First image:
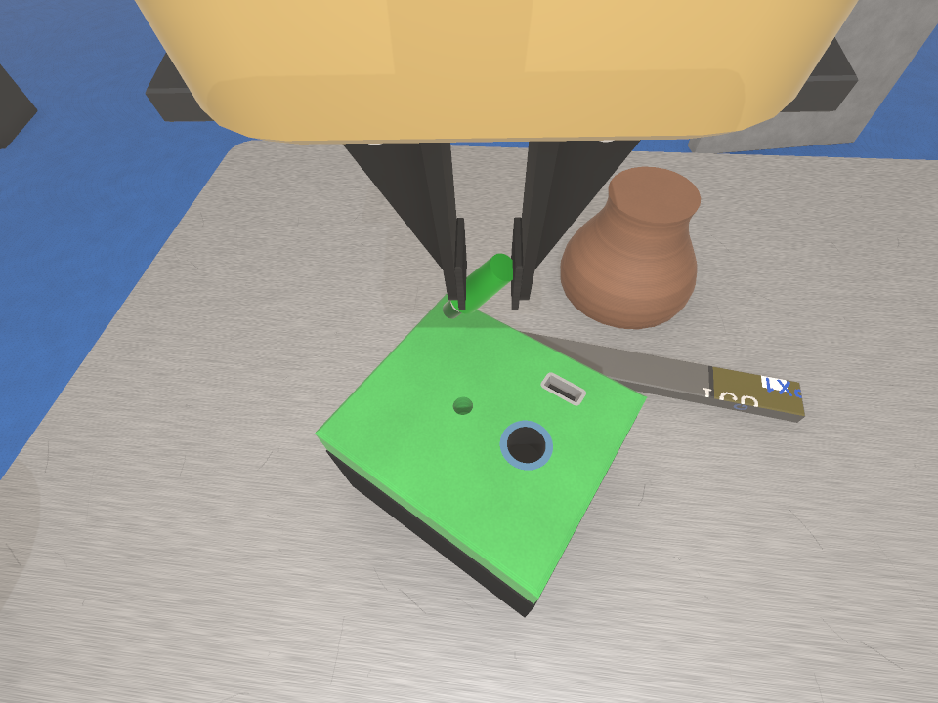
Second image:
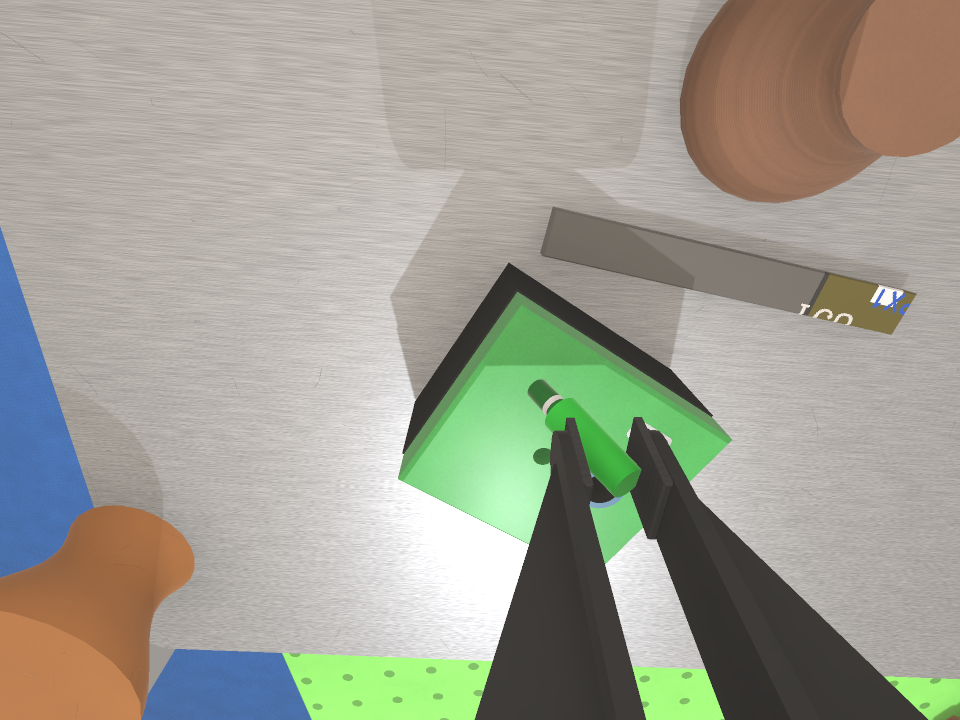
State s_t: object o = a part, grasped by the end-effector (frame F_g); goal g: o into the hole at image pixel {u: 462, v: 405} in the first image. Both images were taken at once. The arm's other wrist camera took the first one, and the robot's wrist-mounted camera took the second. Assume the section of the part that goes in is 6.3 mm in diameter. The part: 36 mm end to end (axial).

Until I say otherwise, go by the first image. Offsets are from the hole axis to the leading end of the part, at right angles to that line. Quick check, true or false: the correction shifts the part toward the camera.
True

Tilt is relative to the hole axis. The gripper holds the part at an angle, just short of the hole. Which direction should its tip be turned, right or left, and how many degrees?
Right, 27 degrees

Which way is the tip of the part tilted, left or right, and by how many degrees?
Left, 27 degrees

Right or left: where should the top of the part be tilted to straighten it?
left

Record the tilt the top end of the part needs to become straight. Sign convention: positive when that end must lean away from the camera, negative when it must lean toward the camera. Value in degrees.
20°

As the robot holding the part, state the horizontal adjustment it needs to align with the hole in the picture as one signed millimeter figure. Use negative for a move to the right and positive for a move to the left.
-1 mm
